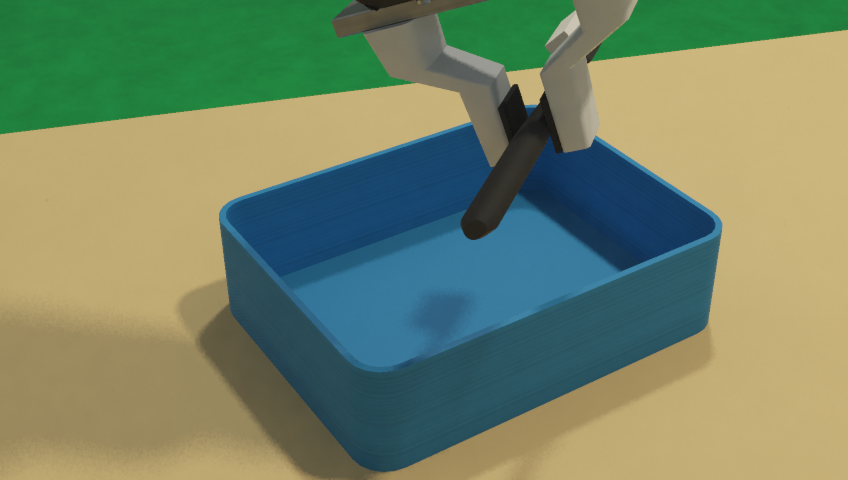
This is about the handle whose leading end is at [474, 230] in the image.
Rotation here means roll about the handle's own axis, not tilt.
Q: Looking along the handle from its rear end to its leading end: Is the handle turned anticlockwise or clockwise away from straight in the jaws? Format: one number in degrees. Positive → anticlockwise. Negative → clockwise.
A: -25
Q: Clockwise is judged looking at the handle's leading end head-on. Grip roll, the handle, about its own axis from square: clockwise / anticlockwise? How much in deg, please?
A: anticlockwise, 25 degrees
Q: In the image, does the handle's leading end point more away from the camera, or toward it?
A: toward
